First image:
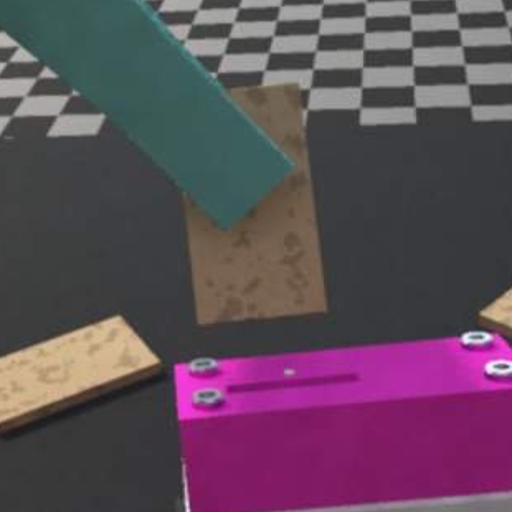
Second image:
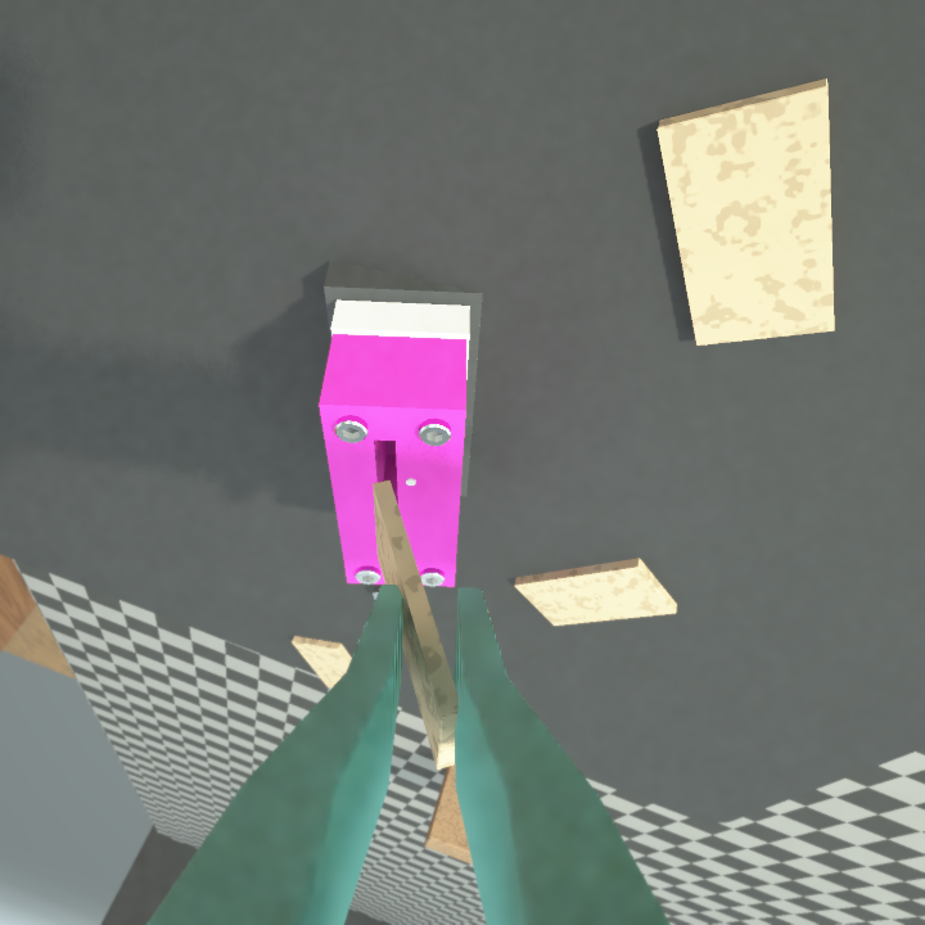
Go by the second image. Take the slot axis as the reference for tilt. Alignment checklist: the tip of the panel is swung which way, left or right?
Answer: left
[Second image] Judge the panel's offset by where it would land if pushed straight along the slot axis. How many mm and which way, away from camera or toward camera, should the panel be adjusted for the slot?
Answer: 4.5 mm away from the camera.
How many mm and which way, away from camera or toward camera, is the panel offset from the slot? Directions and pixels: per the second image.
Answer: 4.5 mm toward the camera.
